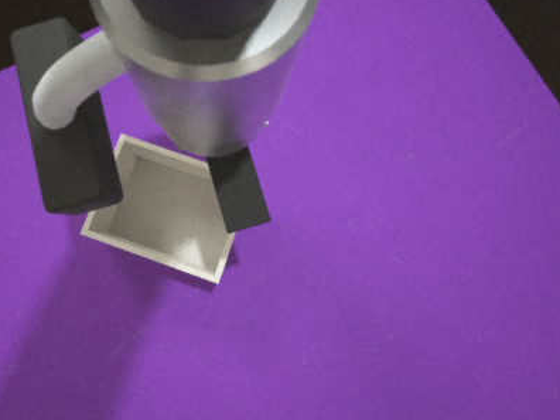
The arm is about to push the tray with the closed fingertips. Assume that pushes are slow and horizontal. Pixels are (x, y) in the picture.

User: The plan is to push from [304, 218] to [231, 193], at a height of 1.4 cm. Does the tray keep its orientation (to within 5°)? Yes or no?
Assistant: No
